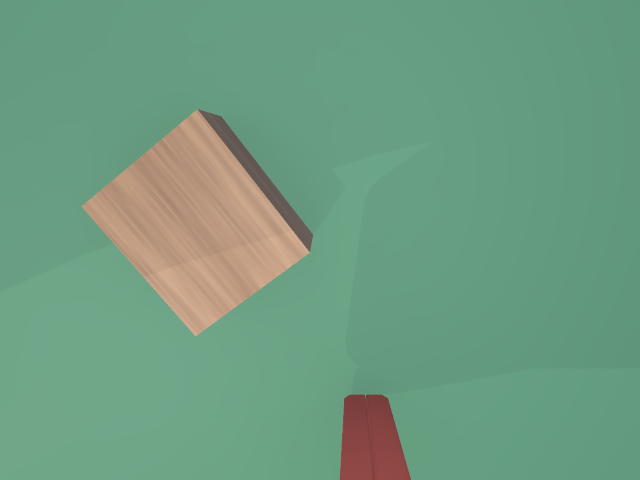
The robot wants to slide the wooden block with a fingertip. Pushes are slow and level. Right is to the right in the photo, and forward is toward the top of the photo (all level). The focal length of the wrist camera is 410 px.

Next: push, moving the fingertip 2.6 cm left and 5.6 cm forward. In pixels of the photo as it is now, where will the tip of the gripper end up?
[267, 198]

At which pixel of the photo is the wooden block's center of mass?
[208, 222]

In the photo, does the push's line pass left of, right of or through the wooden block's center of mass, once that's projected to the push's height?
Right of it

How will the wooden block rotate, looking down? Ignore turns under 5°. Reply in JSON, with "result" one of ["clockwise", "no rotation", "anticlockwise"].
{"result": "anticlockwise"}
